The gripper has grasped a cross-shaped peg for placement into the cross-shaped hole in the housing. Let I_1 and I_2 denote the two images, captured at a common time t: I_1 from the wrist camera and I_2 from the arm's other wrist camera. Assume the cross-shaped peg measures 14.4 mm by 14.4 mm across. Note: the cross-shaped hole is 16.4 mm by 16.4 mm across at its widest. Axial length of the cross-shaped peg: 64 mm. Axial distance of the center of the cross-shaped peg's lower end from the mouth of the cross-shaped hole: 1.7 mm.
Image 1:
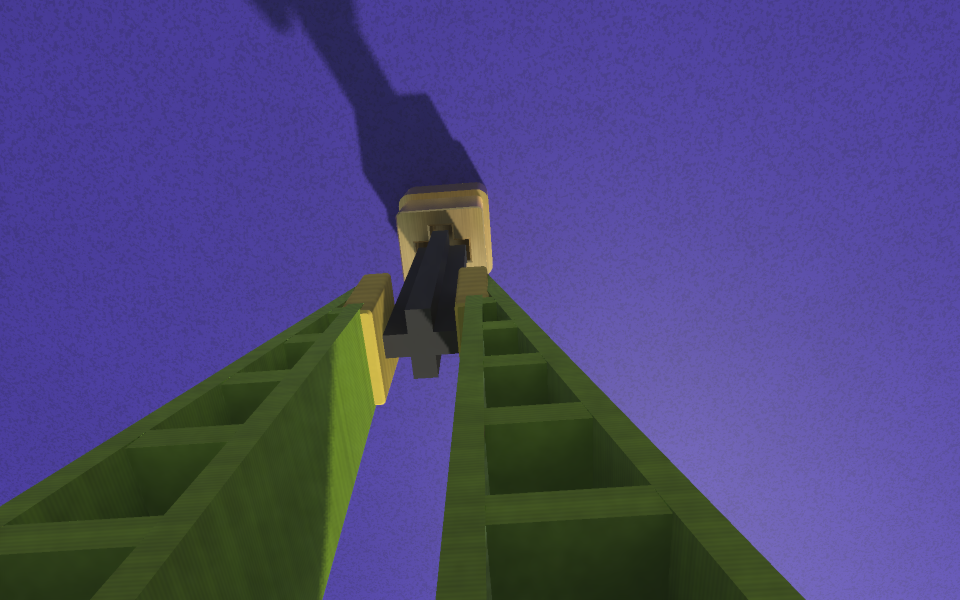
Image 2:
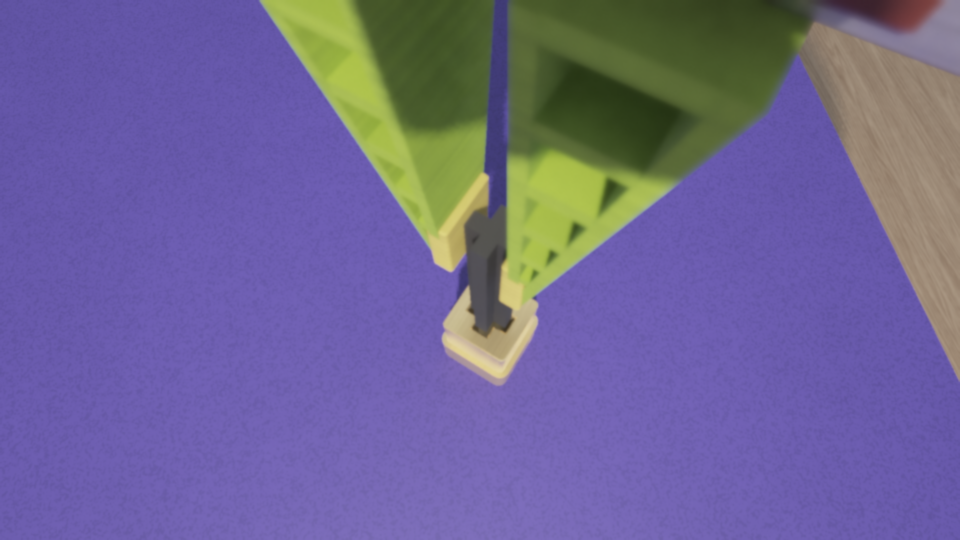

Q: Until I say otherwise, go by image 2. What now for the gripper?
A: It's lined up and straight, so slide it straight in.
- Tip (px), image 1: (442, 253)
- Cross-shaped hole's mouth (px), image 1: (442, 252)
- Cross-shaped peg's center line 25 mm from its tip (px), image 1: (436, 279)
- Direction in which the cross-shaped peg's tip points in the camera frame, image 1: [-0.01, -0.35, 0.94]
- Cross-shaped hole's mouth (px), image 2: (491, 313)
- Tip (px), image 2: (491, 312)
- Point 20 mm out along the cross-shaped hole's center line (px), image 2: (491, 295)
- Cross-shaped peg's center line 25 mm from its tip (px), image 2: (492, 288)
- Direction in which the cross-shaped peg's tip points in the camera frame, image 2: [0.01, 0.38, 0.92]
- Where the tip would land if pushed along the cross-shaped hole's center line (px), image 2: (491, 313)
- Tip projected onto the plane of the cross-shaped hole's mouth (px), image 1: (443, 252)
